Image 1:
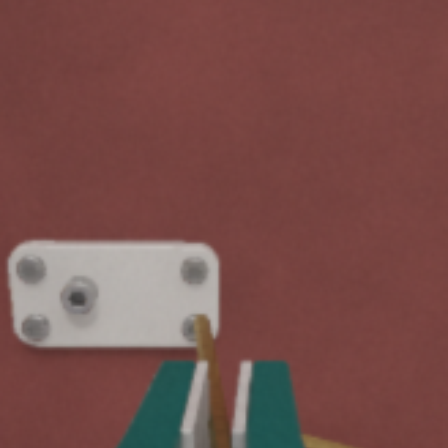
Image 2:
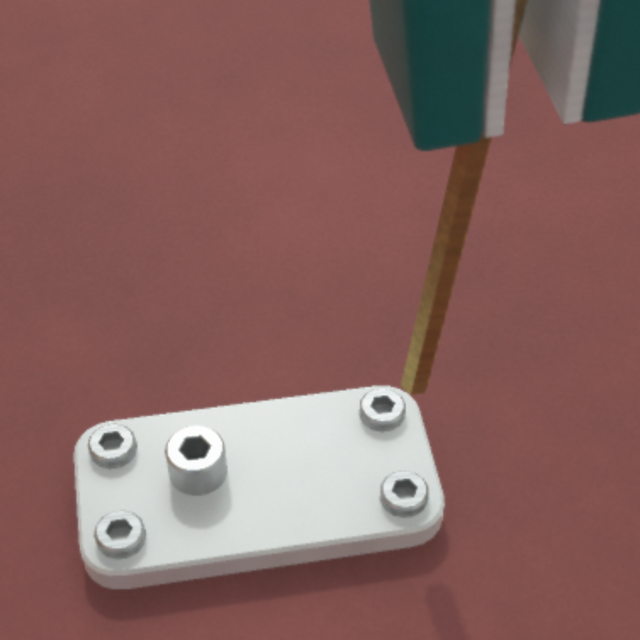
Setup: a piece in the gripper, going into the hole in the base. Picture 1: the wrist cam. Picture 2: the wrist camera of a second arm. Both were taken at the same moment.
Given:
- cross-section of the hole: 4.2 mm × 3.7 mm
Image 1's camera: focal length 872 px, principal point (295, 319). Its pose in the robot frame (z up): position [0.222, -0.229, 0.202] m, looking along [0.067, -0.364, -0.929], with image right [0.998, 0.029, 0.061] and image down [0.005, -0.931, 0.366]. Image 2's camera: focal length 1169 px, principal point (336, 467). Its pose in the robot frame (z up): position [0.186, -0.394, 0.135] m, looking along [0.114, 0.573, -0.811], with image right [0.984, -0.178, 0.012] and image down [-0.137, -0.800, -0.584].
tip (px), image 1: (201, 320)
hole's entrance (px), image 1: (77, 299)
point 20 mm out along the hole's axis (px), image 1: (61, 332)
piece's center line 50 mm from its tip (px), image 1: (218, 424)
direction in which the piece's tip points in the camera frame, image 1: [-0.16, -0.36, 0.92]
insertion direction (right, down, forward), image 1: [-0.06, -0.37, 0.93]
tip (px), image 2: (414, 385)
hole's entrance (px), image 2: (194, 447)
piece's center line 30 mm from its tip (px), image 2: (458, 205)
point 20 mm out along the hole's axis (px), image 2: (180, 347)
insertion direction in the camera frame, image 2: [-0.01, 0.58, 0.81]
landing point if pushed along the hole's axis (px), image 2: (409, 427)
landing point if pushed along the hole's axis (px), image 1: (202, 306)
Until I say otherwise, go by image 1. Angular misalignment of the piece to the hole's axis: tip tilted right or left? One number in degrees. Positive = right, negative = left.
-5
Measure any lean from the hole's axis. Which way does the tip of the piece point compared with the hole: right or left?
Left
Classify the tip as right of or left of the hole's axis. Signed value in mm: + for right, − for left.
28
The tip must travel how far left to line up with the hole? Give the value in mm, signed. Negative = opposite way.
28
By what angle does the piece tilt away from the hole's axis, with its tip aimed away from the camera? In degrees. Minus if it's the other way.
2
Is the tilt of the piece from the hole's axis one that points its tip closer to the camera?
no
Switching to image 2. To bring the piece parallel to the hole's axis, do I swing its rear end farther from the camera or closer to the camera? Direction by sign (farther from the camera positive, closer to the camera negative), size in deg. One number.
-1
